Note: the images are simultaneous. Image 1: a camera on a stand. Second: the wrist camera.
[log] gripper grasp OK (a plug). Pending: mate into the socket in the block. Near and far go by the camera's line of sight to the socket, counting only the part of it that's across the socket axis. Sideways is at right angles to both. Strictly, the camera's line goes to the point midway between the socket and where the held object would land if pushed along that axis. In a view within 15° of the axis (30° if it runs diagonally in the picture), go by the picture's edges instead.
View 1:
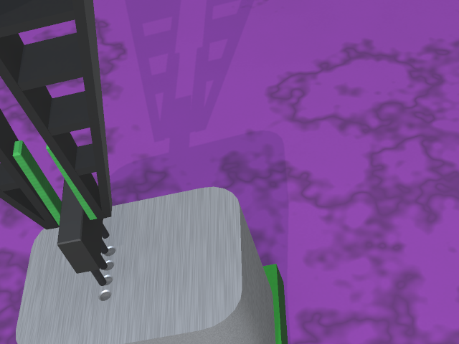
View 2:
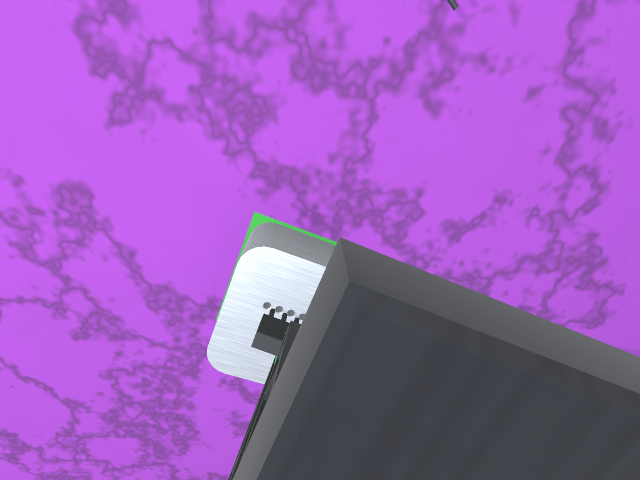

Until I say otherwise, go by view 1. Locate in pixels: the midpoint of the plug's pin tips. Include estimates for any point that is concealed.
(104, 258)
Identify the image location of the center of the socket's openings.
(107, 272)
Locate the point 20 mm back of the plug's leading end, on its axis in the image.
(75, 213)
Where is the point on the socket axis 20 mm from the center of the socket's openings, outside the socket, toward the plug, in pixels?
(79, 221)
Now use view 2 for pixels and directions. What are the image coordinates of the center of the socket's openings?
(285, 311)
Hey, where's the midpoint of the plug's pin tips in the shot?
(290, 317)
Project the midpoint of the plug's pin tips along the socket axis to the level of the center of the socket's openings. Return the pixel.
(290, 313)
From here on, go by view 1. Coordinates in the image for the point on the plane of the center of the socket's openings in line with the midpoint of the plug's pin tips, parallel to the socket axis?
(108, 265)
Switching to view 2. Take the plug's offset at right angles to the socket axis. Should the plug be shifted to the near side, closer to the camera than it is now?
Yes
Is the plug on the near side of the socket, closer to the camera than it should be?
No
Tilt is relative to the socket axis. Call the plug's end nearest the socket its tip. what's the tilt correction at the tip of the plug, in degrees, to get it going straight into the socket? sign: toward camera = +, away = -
+2°
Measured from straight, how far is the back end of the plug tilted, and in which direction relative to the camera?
2°, toward the camera
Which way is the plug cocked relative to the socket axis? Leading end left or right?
right
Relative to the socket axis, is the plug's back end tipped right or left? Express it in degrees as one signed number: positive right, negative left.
-5
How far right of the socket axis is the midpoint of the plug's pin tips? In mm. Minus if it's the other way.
2.3
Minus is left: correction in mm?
-2.3 mm
